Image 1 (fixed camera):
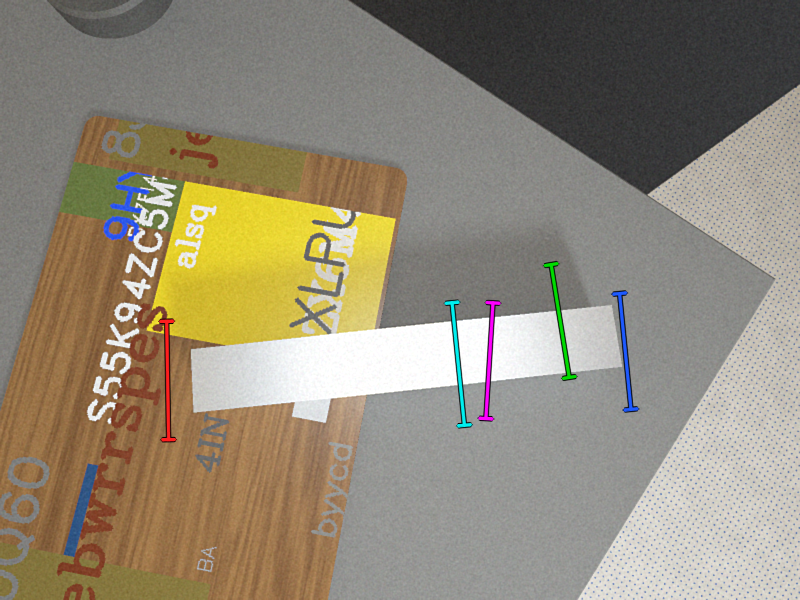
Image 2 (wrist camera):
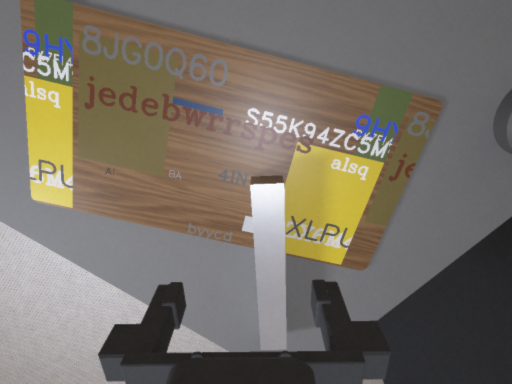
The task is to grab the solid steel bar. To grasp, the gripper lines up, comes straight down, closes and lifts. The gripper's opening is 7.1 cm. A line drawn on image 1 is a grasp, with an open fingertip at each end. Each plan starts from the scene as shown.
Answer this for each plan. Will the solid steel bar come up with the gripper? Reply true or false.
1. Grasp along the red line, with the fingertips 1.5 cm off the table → false
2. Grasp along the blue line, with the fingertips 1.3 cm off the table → false
